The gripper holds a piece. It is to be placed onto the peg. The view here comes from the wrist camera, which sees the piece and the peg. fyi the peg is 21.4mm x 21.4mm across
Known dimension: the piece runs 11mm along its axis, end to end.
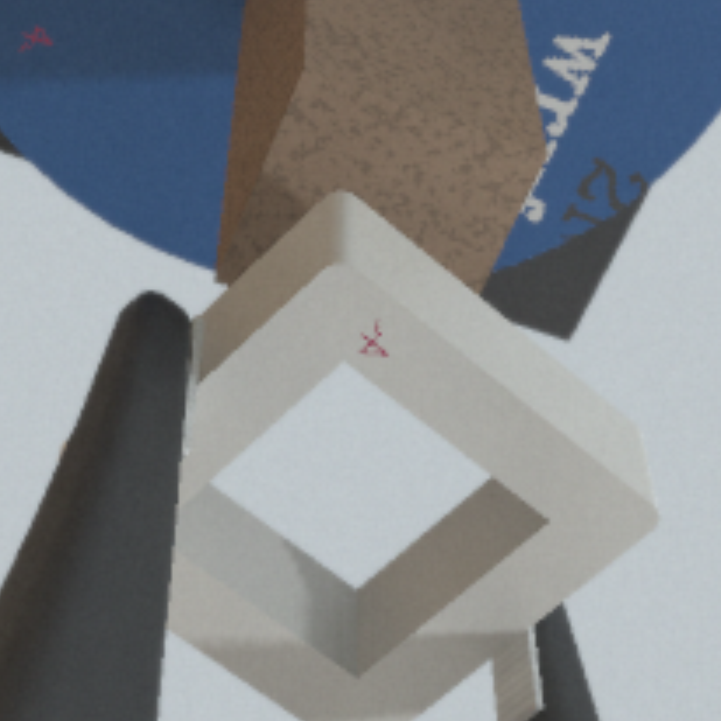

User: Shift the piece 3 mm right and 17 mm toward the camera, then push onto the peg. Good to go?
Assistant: No. Turn the piece 22° counterclockwise, as seen from its tail end. Then make that move, and slide it straight on.

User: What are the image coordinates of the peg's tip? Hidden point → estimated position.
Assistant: [378, 219]

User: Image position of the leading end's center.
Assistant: [350, 443]

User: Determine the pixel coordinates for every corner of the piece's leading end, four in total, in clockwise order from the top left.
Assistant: [51, 452], [339, 181], [649, 434], [359, 670]

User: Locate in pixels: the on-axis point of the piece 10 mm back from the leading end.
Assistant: [350, 518]

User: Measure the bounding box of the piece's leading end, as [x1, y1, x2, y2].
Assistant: [51, 181, 649, 670]

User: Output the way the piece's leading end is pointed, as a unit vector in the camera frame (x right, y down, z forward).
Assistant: [-0.01, -0.47, 0.88]

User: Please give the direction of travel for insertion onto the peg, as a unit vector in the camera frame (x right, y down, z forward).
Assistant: [-0.01, -0.47, 0.88]

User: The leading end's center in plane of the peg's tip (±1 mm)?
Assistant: no

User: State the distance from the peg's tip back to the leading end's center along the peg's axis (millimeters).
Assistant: 8 mm

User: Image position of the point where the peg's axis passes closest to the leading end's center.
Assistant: [379, 267]

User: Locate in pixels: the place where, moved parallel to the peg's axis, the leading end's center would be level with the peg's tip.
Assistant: [350, 391]
